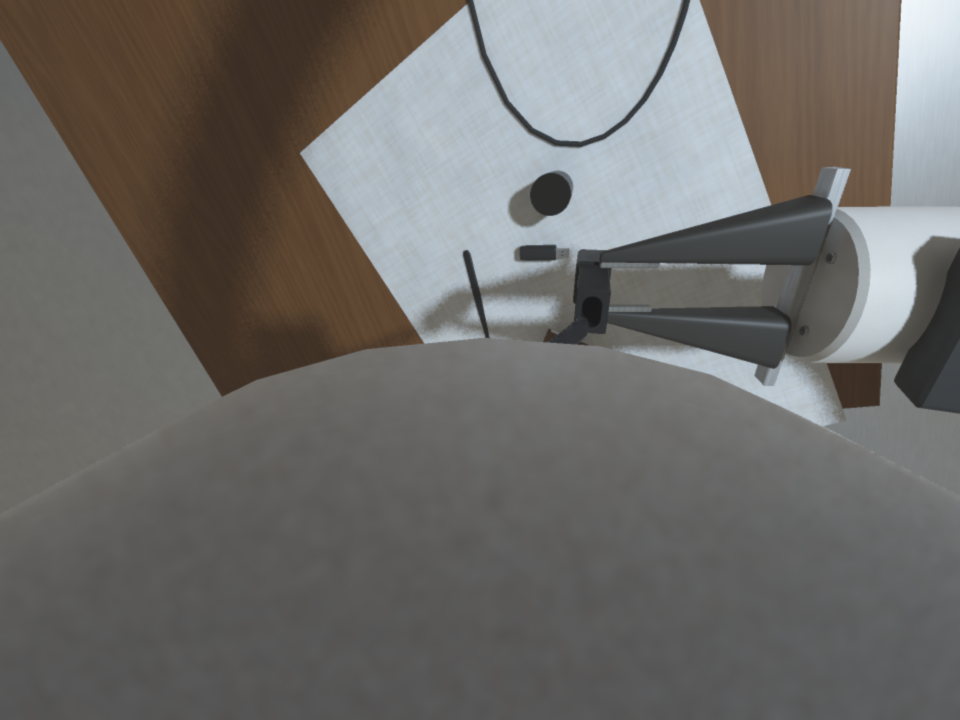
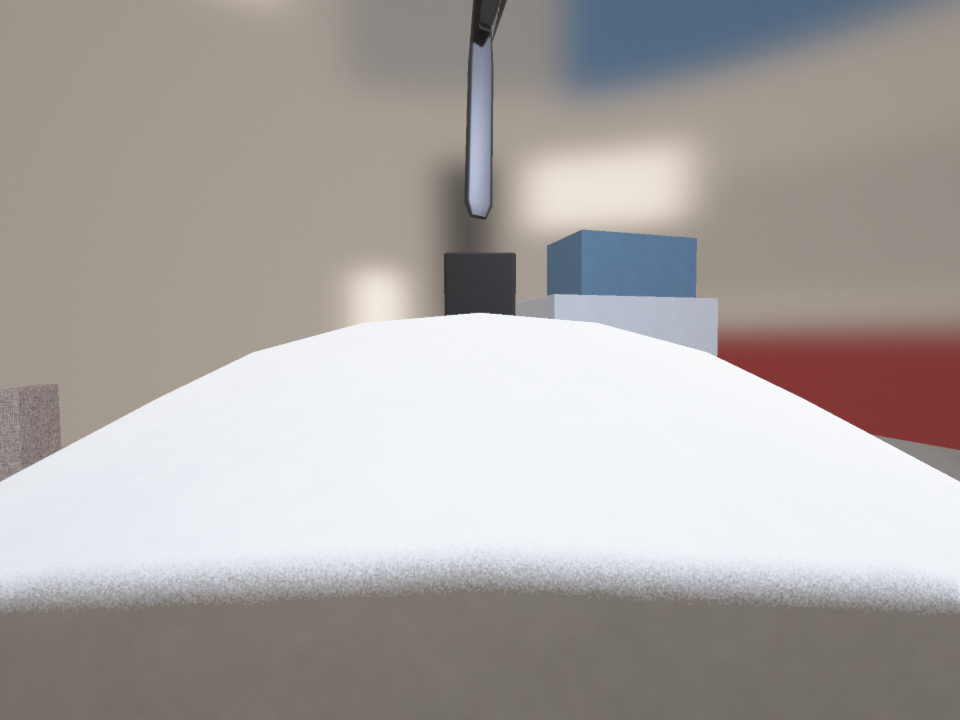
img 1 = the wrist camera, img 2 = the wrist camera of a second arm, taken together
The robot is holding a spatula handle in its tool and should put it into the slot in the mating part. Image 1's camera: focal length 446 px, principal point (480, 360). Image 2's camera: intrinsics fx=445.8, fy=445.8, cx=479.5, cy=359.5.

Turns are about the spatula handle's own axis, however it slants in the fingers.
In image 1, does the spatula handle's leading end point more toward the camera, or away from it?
Away
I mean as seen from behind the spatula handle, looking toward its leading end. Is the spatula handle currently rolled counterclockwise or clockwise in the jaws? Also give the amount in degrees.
Counterclockwise, 18°
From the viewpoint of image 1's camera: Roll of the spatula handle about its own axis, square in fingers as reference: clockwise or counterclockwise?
Counterclockwise
